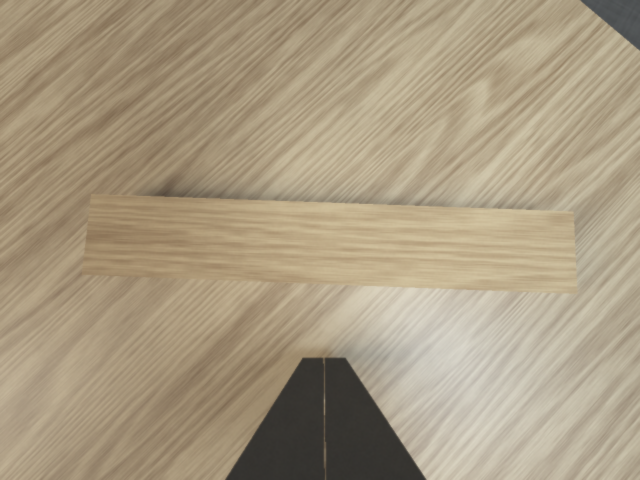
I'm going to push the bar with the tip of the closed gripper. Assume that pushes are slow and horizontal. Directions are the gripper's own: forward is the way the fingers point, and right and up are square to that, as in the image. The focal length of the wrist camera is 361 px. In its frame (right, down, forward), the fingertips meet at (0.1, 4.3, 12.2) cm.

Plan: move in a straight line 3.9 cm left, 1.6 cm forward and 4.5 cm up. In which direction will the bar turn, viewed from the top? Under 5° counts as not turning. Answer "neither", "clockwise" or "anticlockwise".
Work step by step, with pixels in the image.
The push goes from (324, 366) to (212, 227).
In the image, it goes mostly up.
The center of mass is at (328, 245).
The push's line passes left of the center of mass.
Pushing up, left of the center of mass, turns it clockwise.
Answer: clockwise

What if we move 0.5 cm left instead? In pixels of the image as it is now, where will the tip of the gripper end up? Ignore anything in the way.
(308, 366)

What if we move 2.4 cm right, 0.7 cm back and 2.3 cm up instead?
(403, 311)

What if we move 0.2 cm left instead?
(317, 366)
